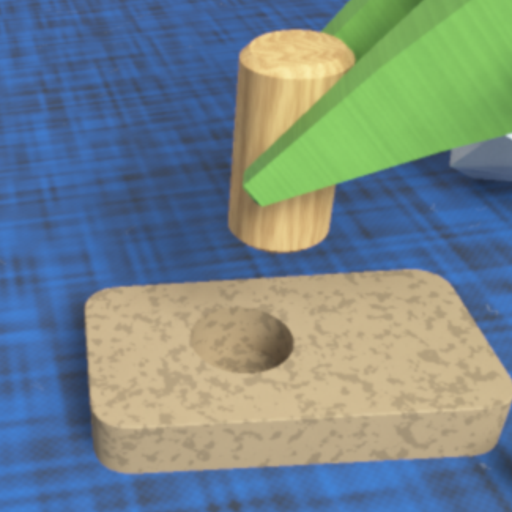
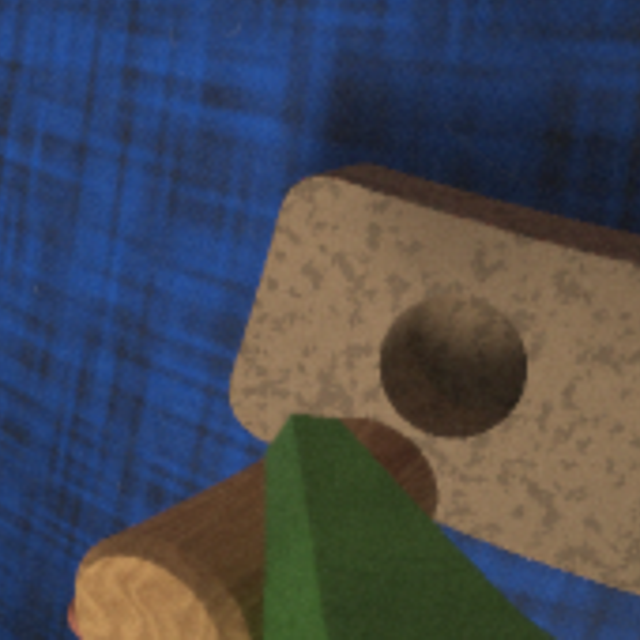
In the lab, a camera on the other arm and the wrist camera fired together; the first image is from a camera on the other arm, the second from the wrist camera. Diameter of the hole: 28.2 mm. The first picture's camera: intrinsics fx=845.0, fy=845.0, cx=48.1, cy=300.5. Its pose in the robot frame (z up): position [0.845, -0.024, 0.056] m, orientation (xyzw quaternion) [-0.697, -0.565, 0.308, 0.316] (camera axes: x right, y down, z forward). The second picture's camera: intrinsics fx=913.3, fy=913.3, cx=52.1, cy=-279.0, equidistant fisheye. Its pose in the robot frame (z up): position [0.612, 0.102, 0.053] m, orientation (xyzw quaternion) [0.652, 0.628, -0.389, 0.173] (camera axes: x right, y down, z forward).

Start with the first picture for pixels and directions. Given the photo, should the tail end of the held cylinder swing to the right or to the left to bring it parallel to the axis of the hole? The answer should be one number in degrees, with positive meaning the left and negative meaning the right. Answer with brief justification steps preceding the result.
Tip at x=277, y=230
30 mm back along its center line: x=289, y=117
If it were straight, that would be at x=289, y=117
The difference has a component of 0.0 px to the left
At about 4.65 px/mm, that's 0.0 / 4.65 = 0.0 mm
Its tail end leans asin(0.0 / 30) = 0° that way
Final answer: 0
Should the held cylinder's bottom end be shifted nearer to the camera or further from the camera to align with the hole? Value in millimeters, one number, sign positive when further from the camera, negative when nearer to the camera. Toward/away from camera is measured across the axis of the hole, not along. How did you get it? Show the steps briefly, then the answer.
The first picture: tip at x=277, y=230, hole at x=241, y=338
The second picture: tip at x=366, y=485, hole at x=450, y=368
Let g be the gap along the axis, d the offset away from the first picture's camera, and s the offset to the right in the first picture
s ≈ 6.2 mm
In the first picture it looks 27.2 mm out along the axis: 0.76 g + 0.65 d - 0.01 s = 27.2
In the second picture it looks 19.2 mm out along the axis: 0.48 g - 0.84 d - 0.24 s = 19.2
Solving: g = 38.2 mm, d = -2.8 mm
Final answer: 2.8
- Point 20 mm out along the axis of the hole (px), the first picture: x=246, y=280
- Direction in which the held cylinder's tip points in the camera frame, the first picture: [0.07, 0.79, 0.61]
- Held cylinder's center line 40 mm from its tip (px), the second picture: x=182, y=610
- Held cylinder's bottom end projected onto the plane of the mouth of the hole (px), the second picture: x=470, y=398
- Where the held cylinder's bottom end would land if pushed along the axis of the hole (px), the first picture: x=264, y=347
